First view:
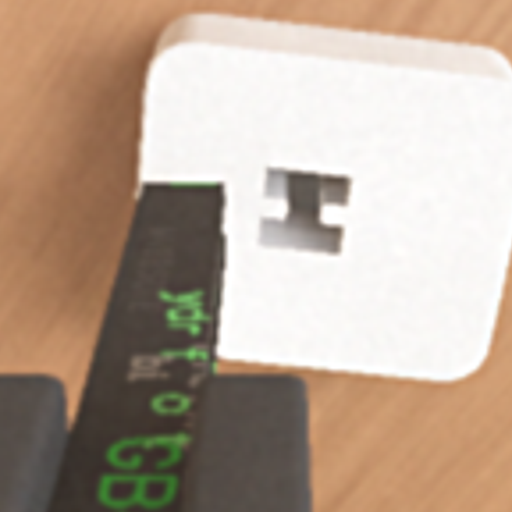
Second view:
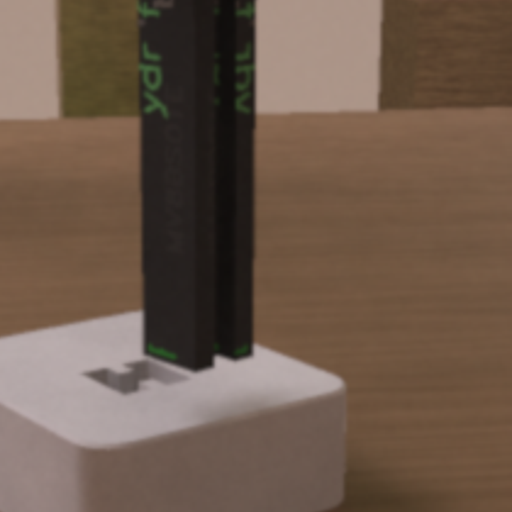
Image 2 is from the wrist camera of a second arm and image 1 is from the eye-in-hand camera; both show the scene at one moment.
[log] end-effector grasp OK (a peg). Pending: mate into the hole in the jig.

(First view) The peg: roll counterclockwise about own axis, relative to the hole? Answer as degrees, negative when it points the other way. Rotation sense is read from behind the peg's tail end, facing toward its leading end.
7

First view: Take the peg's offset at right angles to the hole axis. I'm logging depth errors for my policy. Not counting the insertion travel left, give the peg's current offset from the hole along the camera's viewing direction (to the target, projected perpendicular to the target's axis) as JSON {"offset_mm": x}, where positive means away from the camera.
{"offset_mm": -1}
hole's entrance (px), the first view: (304, 211)
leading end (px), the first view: (186, 219)
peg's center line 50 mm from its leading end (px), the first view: (153, 396)
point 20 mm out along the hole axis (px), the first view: (306, 267)
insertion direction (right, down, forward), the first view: [0.00, -0.46, 0.89]
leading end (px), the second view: (198, 355)
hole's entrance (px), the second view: (136, 376)
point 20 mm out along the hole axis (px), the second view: (133, 255)
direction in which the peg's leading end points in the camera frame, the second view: [0.00, 0.94, 0.34]
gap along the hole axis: 8 mm
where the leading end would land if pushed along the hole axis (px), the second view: (198, 404)
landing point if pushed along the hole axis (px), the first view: (189, 199)
